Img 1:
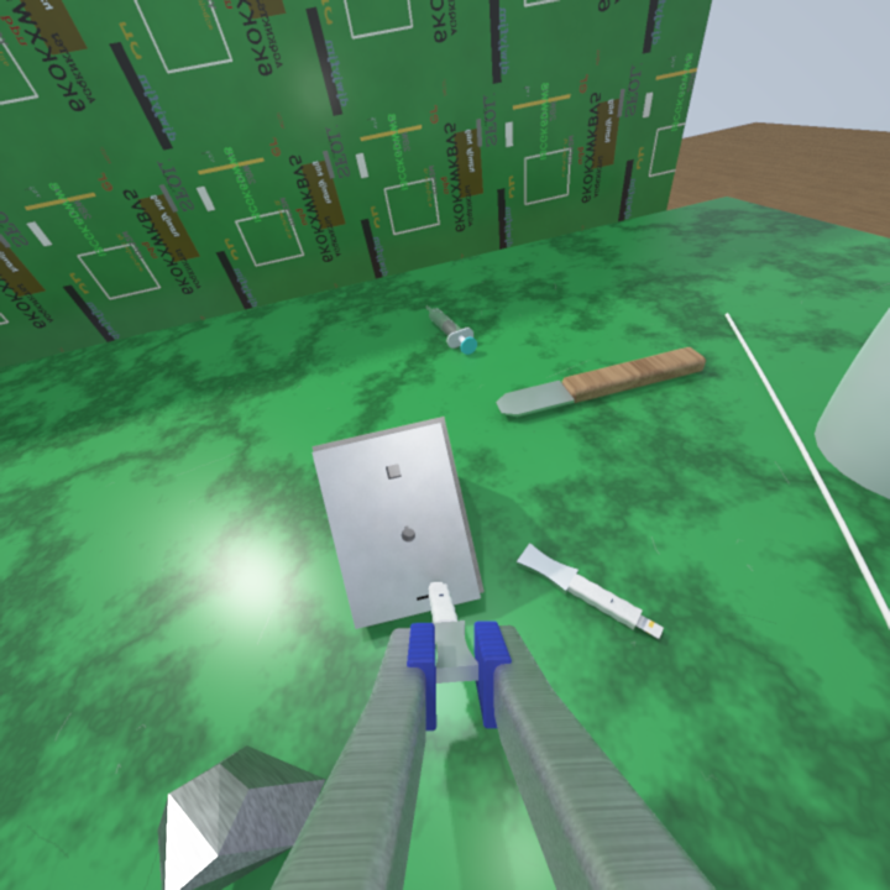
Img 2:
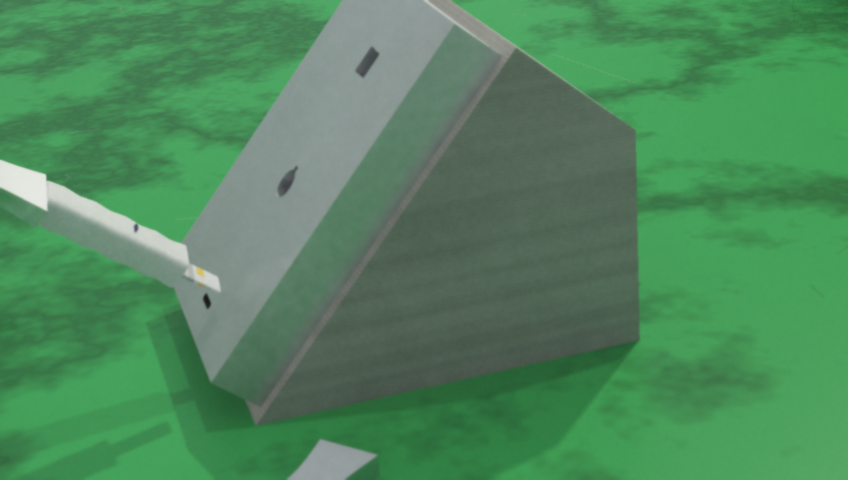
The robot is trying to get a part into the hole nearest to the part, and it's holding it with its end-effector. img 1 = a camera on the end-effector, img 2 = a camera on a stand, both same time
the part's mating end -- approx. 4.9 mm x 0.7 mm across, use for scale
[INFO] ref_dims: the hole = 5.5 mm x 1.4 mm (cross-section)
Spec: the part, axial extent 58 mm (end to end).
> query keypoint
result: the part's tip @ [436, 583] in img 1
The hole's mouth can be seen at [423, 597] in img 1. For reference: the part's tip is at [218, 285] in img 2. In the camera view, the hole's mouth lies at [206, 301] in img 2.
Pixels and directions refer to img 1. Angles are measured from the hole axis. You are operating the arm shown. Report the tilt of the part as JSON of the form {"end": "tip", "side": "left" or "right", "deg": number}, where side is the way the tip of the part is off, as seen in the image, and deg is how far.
{"end": "tip", "side": "left", "deg": 4}

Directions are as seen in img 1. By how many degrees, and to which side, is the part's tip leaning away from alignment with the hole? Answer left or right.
4 degrees, left

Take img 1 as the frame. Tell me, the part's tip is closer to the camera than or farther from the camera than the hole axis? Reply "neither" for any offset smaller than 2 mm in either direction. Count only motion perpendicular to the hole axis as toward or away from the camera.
Closer

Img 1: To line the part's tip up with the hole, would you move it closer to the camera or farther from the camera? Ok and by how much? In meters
0.0066 m farther

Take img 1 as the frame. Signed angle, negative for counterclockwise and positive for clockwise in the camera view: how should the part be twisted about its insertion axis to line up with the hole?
-12°

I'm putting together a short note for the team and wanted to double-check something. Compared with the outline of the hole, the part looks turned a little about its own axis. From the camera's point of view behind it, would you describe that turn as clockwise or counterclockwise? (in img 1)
Clockwise

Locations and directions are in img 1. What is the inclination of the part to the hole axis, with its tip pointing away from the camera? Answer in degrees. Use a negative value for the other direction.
-1
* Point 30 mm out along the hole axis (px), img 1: [422, 636]
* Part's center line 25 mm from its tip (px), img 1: [443, 612]
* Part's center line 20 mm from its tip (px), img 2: [119, 238]
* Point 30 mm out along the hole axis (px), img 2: [60, 225]
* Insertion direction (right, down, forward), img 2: [0.77, 0.45, 0.45]
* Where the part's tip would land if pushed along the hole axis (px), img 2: [229, 291]
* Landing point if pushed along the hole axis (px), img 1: [436, 580]

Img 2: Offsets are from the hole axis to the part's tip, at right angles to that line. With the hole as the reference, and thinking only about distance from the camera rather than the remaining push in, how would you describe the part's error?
Closer to the camera than the target

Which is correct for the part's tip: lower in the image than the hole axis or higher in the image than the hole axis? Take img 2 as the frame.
Higher

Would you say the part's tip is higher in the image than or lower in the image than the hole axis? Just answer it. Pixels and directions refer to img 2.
Higher
